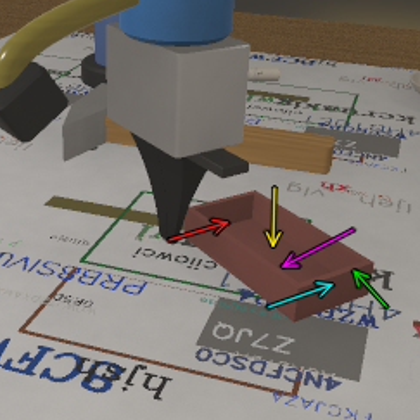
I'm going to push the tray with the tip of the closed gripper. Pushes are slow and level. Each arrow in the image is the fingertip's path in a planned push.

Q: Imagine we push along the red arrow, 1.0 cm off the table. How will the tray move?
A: It slides, and turns clockwise by about 20° (seen from above).

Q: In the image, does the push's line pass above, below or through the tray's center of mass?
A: Above it

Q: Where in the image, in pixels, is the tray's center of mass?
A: [272, 253]

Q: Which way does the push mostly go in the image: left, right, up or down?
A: right

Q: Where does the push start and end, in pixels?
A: From [168, 240] to [227, 222]
